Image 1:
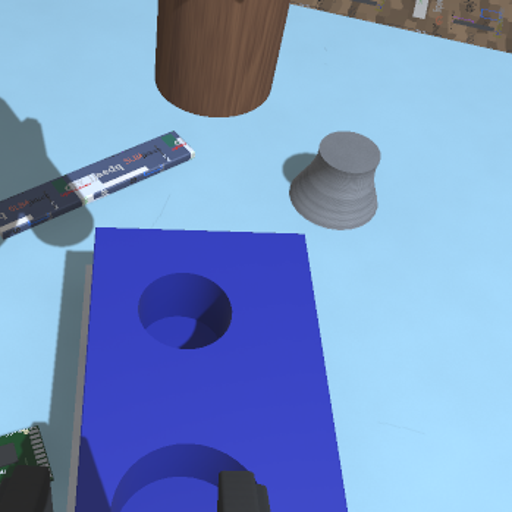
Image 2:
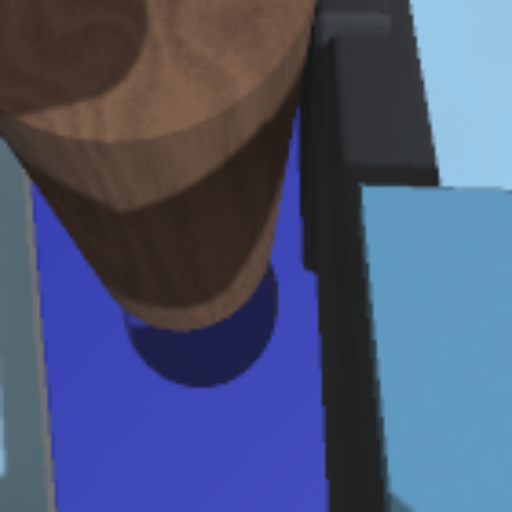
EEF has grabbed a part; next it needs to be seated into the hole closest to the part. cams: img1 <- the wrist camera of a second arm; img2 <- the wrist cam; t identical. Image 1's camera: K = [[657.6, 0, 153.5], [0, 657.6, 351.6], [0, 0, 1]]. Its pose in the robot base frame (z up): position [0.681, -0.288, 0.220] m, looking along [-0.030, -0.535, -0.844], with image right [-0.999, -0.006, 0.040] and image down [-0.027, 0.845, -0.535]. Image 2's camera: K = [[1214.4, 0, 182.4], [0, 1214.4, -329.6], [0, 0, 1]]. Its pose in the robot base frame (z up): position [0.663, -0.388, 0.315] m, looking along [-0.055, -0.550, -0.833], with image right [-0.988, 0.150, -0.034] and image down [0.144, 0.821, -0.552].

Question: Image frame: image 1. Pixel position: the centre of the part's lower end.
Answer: x=213, y=79
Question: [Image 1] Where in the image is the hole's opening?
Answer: x=185, y=309
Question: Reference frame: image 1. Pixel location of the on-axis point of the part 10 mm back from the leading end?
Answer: x=218, y=37
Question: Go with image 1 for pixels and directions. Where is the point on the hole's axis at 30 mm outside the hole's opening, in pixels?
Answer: x=193, y=250
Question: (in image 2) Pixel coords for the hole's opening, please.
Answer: x=199, y=296
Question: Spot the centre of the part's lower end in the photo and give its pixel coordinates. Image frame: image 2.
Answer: x=180, y=225
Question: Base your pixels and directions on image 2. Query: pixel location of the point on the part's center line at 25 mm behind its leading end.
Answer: x=173, y=191
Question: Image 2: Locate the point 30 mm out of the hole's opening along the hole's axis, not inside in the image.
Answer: x=195, y=276
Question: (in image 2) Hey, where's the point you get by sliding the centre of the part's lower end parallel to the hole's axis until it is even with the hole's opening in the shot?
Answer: x=196, y=300
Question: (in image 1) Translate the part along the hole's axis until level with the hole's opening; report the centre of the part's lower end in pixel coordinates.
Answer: x=182, y=310
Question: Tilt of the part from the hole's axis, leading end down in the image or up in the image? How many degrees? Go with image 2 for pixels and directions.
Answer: 0°
